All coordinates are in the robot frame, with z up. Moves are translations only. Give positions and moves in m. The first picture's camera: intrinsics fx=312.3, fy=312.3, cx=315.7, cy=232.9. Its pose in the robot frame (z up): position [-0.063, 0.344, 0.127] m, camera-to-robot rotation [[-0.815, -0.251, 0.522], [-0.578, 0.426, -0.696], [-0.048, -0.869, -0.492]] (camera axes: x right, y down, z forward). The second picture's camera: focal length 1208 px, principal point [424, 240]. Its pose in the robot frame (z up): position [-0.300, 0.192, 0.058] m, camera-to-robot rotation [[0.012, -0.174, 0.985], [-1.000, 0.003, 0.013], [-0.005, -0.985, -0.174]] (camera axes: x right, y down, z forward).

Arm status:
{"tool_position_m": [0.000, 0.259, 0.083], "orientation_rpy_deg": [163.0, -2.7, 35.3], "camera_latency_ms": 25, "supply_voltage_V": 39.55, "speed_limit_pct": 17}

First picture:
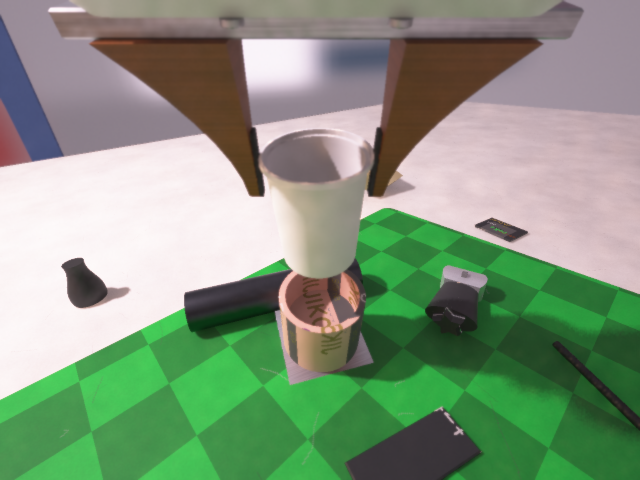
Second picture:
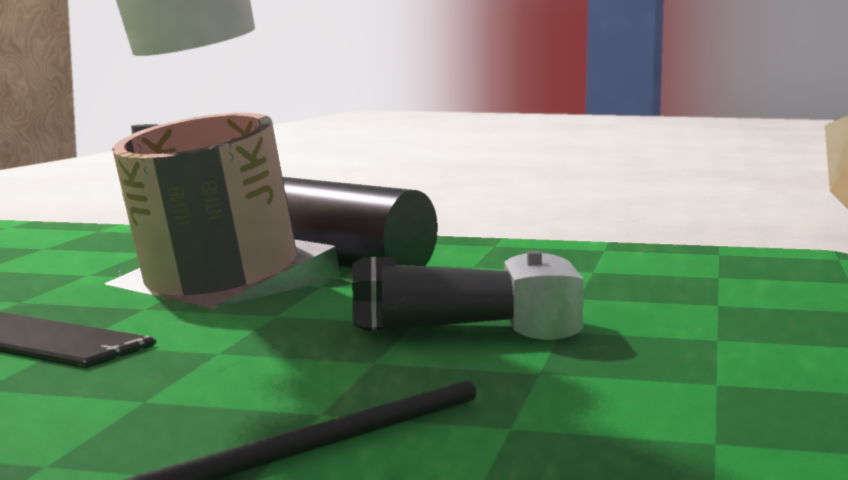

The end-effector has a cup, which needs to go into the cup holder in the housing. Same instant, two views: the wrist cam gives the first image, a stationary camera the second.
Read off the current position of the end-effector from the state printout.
[0.000, 0.259, 0.083]
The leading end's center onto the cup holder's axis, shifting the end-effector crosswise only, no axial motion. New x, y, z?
[-0.005, 0.263, 0.082]
